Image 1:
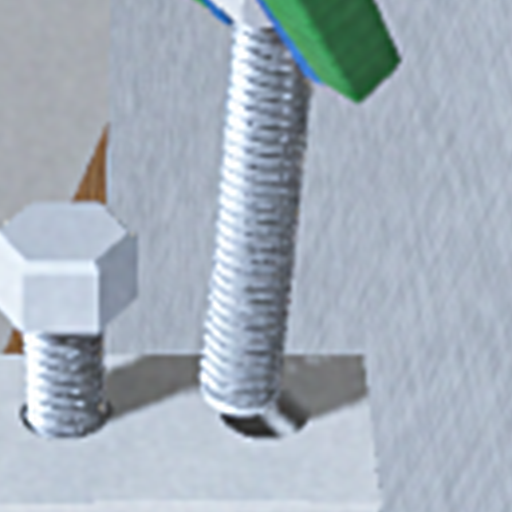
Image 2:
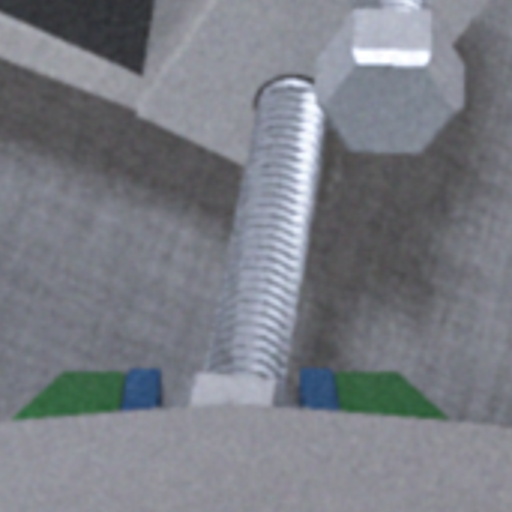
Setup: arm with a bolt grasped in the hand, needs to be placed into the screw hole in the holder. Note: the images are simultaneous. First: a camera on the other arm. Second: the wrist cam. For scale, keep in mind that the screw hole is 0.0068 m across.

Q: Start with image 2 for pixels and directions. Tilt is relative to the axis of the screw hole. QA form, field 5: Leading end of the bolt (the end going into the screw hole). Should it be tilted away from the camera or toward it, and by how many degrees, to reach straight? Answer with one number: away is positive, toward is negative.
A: 3°
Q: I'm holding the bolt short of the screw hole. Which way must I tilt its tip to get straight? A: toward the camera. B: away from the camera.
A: B
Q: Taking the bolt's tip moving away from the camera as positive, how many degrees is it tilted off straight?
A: -3°
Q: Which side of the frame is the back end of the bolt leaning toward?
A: Left
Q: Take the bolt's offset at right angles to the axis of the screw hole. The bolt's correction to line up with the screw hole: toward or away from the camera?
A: Away
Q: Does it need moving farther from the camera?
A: Yes.
